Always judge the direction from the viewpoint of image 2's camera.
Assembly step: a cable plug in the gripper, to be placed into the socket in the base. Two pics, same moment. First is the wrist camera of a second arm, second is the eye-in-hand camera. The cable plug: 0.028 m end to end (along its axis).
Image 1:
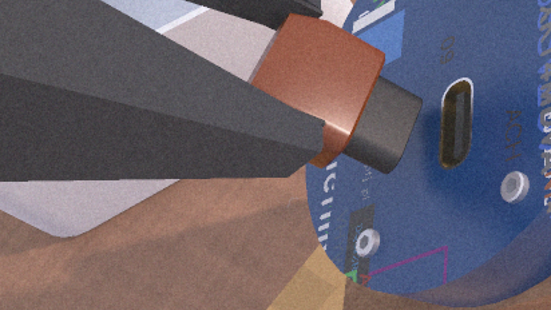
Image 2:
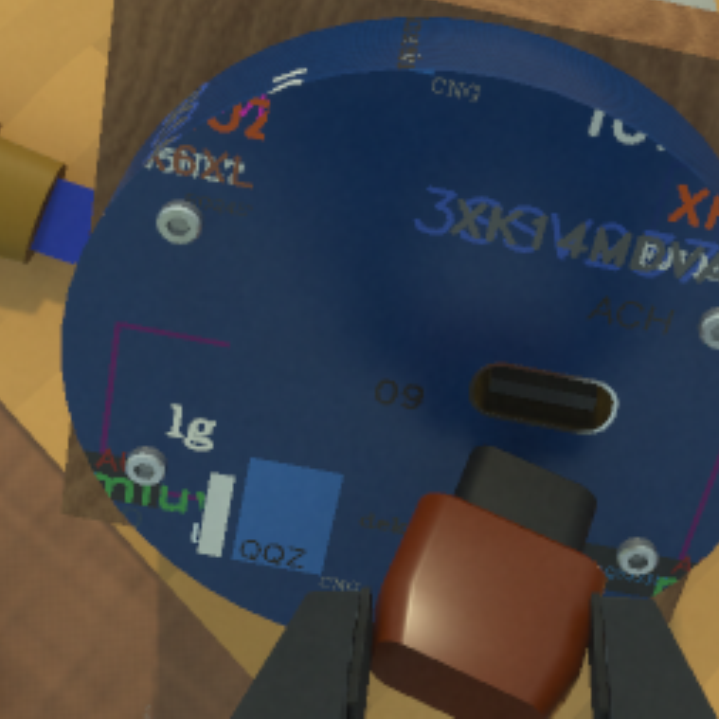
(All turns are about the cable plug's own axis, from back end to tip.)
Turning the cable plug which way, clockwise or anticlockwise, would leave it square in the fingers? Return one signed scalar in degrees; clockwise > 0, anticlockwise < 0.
-12
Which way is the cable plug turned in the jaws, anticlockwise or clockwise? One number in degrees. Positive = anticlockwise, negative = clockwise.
-12
